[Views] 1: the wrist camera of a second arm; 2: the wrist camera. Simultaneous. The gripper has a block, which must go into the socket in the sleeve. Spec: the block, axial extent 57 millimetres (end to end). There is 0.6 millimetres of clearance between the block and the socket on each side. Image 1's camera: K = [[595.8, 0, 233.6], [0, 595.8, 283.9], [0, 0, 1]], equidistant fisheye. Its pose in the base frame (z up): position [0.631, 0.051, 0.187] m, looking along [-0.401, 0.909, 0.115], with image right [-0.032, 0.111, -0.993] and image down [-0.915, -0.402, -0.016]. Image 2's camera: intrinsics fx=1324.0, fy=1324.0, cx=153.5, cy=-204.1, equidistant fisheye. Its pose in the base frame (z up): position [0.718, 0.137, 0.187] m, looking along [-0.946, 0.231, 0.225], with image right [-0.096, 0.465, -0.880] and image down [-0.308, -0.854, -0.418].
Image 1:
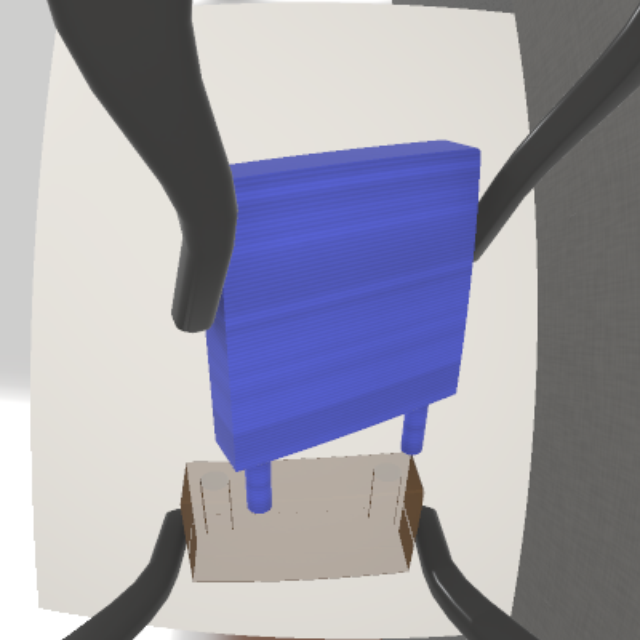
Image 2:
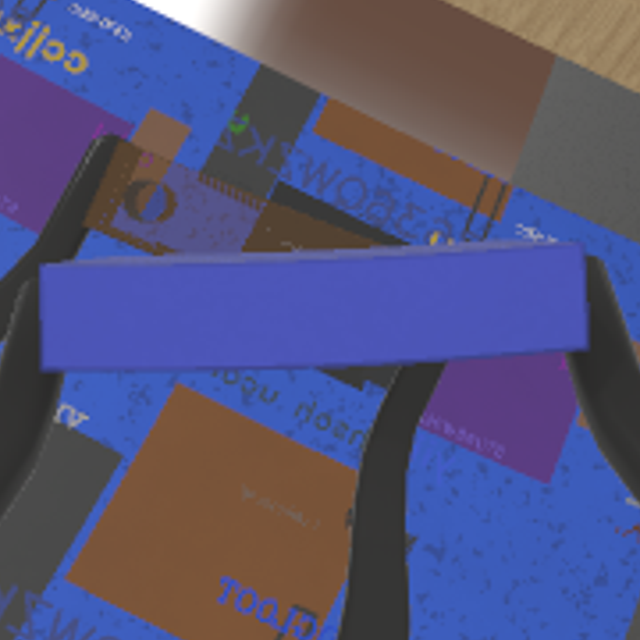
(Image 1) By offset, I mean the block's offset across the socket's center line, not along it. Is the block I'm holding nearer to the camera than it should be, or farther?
It's nearer than it should be.
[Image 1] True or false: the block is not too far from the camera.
True
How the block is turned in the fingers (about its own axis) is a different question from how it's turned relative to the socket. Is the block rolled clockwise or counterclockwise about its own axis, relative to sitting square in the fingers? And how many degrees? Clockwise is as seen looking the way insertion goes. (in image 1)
0°
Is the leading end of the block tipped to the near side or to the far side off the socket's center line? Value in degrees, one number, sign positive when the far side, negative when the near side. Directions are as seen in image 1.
0
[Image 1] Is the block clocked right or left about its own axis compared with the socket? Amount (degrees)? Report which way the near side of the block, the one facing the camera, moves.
right, 24°
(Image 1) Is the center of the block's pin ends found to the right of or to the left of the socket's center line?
right
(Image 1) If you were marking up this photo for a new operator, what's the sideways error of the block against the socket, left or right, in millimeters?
Right, 7.0 mm
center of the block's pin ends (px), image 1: (340, 478)
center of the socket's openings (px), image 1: (301, 477)
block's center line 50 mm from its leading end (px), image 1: (349, 205)
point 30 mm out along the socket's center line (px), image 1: (302, 333)
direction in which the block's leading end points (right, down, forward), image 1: [0.06, 0.92, 0.40]
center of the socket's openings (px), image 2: (265, 250)
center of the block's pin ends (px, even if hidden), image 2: (313, 284)
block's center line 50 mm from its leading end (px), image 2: (313, 309)
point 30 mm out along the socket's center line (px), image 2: (254, 255)
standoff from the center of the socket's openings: 0.8 mm
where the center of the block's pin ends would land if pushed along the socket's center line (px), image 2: (313, 283)
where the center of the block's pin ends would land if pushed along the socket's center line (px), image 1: (340, 481)
